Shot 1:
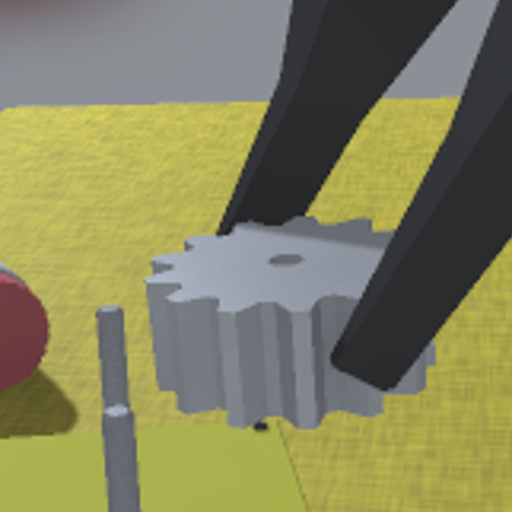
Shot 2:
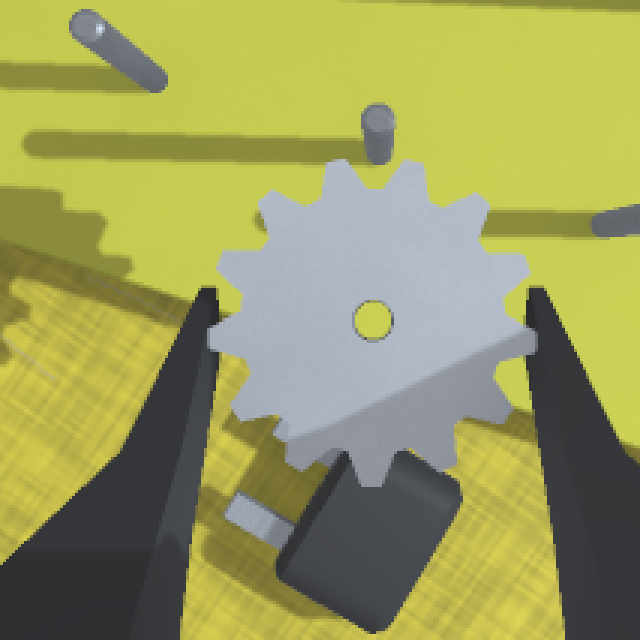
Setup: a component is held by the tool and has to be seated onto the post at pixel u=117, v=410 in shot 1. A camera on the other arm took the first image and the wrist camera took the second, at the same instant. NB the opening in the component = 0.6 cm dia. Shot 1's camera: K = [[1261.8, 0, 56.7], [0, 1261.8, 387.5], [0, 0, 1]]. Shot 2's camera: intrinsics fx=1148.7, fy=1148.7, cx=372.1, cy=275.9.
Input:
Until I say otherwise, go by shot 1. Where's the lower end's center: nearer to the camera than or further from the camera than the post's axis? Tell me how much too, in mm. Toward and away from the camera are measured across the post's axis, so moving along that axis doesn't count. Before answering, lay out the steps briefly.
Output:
Lower end at (292, 368), post at (117, 410)
Gap along the axis ≈ 1.4 mm
Pushed straight on, it lands at (292, 375)
Its miss has a component of 28.4 px further from the camera
Scale that way ≈ 2.37 px/mm
Offset = 28.4 / 2.37 = 12.0 mm
Answer: Further, 12.0 mm
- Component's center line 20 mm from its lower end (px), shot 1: (285, 262)
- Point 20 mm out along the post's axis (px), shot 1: (109, 302)
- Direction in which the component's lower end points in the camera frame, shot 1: [0.14, 0.90, 0.41]
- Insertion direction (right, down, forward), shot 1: [0.08, 0.91, 0.40]
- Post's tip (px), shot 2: (377, 119)
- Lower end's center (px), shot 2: (372, 320)
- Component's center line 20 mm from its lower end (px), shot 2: (372, 320)
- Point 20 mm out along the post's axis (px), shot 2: (376, 103)
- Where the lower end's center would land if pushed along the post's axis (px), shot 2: (372, 319)
